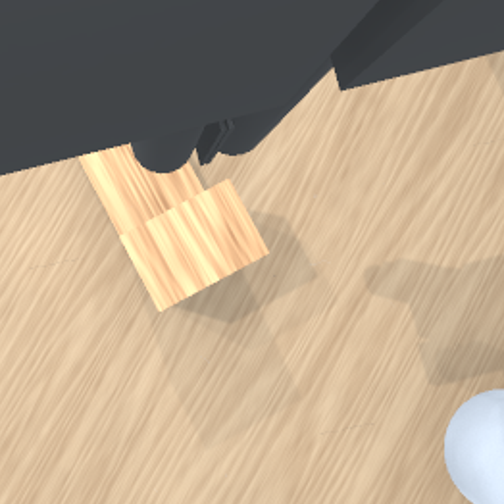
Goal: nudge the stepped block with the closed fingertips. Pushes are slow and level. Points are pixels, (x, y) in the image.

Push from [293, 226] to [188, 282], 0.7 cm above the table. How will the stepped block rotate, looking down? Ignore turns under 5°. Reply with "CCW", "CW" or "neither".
CW
